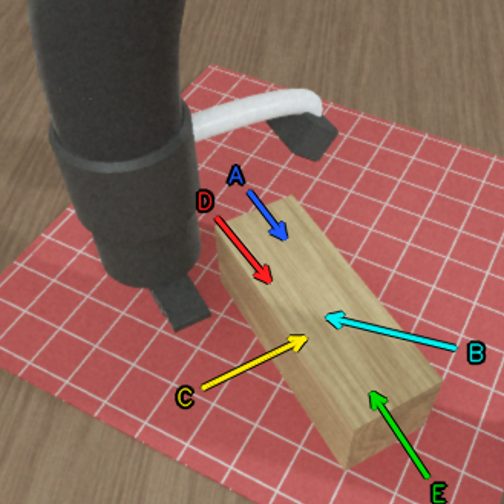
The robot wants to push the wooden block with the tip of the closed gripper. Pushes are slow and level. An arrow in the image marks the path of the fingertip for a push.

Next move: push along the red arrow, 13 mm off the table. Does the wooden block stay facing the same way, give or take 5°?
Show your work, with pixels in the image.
The push goes from (217, 218) to (268, 280).
In the image, it goes mostly down.
The center of mass is at (316, 323). Projected to the push's height, it's at (315, 337).
The push's line passes through the center of mass.
Pushing down, through the center of mass, slides it with almost no turn.
Answer: Yes
